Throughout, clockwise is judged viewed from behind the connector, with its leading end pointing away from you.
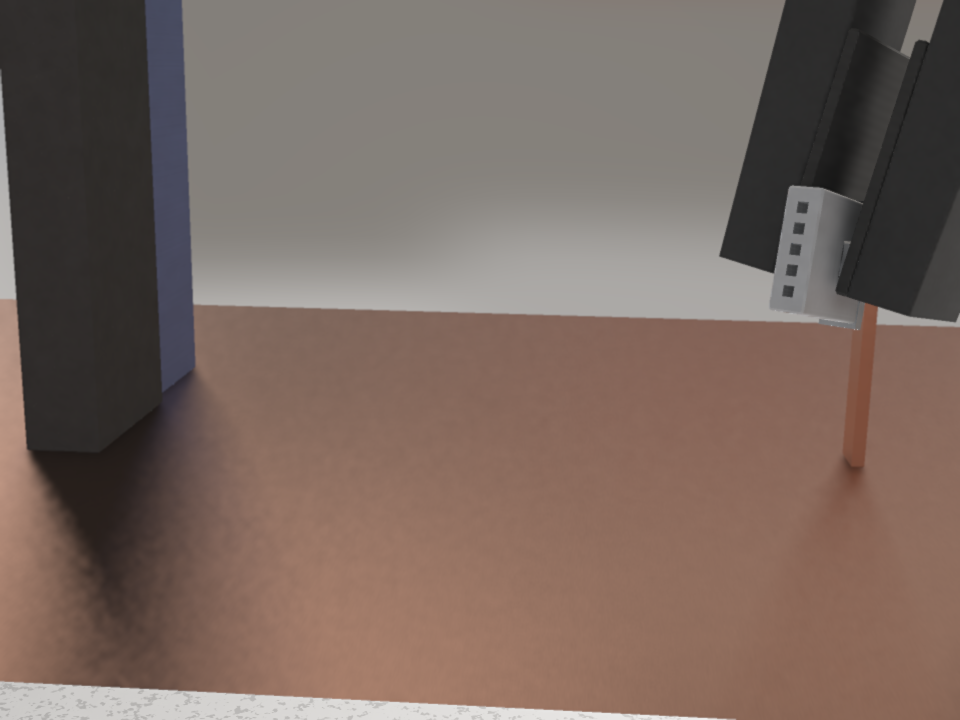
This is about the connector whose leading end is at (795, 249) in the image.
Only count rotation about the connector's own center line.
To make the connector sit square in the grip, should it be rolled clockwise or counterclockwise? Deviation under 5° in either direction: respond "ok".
Counterclockwise
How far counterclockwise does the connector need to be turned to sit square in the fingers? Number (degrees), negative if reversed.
9
